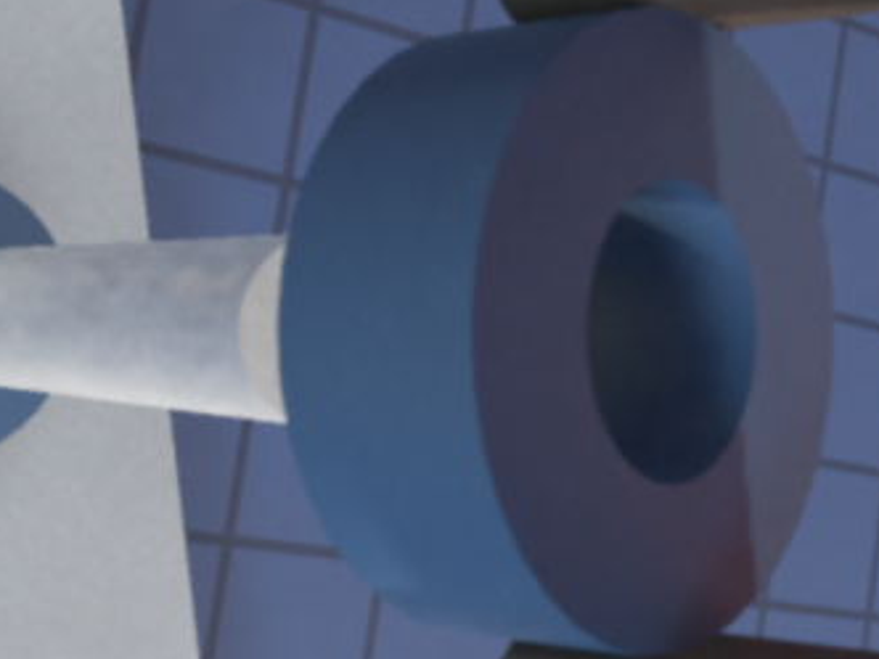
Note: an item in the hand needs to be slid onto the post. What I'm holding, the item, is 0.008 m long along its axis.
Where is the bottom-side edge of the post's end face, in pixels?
(322, 427)
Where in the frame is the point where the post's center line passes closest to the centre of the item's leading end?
(578, 340)
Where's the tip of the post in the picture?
(326, 330)
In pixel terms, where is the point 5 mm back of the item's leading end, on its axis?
(603, 331)
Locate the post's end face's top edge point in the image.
(330, 233)
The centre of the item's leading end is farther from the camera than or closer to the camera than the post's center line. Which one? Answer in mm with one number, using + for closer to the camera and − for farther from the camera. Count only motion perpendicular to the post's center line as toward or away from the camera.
+4
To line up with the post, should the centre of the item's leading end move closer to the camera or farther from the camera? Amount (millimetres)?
farther, 4 mm
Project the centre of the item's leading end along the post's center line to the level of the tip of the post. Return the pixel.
(243, 322)
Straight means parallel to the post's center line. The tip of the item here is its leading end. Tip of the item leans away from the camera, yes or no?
No
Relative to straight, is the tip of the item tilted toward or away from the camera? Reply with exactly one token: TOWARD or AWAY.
TOWARD
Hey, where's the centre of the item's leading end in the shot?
(484, 331)
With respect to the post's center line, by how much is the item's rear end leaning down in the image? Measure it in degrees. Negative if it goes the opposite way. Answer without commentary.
-2
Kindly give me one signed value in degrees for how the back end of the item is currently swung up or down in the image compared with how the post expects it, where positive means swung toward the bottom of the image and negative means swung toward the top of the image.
-2°
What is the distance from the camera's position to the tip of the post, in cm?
8.2 cm
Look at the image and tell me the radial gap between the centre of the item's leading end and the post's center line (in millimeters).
4 mm
